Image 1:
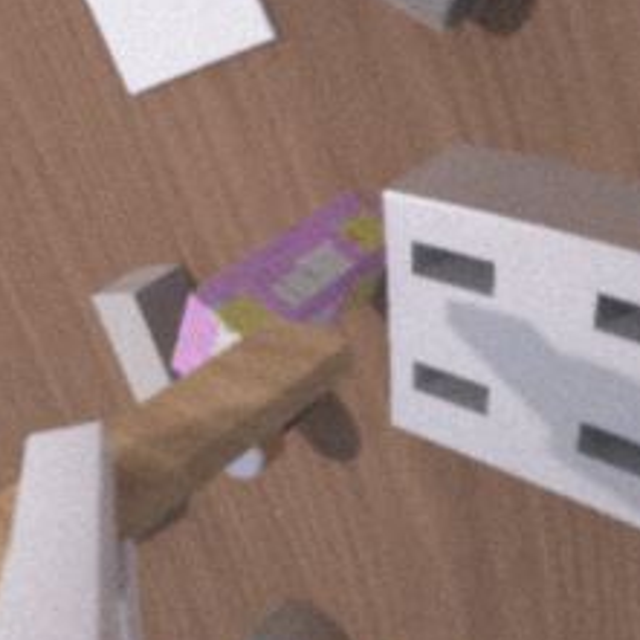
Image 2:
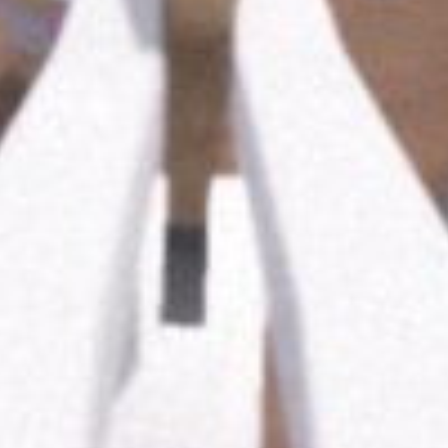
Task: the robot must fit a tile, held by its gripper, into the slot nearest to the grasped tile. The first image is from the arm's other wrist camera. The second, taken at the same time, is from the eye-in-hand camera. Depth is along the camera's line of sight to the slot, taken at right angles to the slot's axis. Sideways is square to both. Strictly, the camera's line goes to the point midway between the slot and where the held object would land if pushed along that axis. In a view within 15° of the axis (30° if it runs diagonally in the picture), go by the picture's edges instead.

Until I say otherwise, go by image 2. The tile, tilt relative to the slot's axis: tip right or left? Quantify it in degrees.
left, 2°
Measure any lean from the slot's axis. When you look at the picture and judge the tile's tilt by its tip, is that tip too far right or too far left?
The tip is too far left.
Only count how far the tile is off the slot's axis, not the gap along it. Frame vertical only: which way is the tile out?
Toward the top
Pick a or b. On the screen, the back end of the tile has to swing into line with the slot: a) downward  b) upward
a
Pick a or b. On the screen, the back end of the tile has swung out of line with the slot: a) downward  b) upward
b
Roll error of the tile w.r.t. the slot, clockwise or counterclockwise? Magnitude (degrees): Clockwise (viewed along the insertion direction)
counterclockwise, 2°
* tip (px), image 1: x=314, y=342
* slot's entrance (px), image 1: x=452, y=268
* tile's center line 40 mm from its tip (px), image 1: x=162, y=448
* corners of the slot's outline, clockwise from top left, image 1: x=410, y=239, x=495, y=262, x=494, y=298, x=411, y=274
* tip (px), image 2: x=186, y=163
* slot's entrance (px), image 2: x=184, y=270
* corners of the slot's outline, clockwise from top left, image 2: x=162, y=212, x=211, y=214, x=206, y=329, x=156, y=327
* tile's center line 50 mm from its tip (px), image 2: x=195, y=30
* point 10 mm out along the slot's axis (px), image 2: x=184, y=258
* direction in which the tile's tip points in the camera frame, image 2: [-0.01, 0.47, 0.88]
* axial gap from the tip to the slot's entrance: 40 mm
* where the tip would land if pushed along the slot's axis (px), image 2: x=188, y=223
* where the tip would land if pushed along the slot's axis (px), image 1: x=418, y=258
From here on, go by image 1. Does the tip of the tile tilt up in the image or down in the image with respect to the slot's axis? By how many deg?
down, 3°
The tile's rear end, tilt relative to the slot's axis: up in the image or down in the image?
up
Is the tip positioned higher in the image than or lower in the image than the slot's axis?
higher
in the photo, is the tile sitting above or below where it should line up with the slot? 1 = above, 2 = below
1
